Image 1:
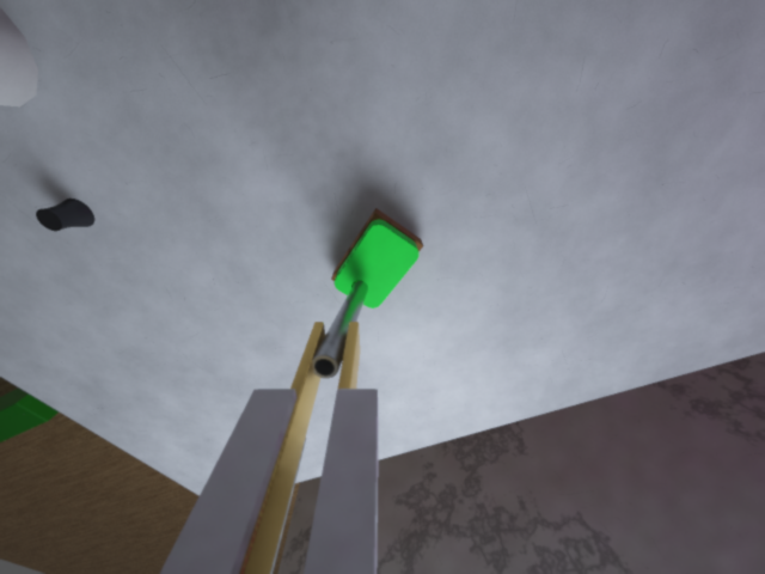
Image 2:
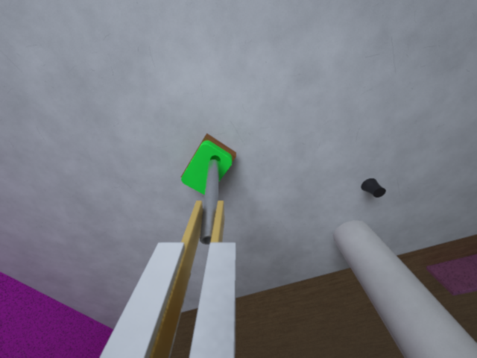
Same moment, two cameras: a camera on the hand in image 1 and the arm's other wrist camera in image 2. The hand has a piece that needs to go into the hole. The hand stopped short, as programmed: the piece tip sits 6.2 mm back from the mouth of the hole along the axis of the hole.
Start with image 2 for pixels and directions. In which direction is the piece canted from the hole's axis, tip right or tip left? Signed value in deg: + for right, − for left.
-7.4
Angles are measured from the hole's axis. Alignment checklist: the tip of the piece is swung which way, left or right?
left
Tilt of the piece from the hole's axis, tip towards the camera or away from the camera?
Towards
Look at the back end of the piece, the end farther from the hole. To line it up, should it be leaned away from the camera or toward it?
Toward it
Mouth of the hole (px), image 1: (359, 287)
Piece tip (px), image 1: (360, 288)
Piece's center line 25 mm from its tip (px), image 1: (355, 299)
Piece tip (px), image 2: (213, 164)
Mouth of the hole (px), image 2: (215, 160)
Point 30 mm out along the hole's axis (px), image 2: (212, 170)
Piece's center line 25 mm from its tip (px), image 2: (212, 176)
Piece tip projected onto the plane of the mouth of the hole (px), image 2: (214, 162)
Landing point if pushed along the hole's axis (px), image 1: (361, 284)
